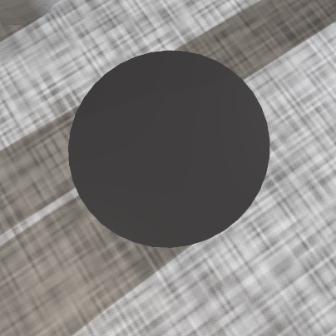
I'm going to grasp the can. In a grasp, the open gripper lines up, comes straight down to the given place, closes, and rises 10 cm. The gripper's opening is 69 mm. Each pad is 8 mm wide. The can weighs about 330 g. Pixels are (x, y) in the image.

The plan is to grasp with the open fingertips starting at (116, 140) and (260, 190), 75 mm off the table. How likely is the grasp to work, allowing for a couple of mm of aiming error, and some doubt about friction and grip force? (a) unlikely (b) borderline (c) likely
b
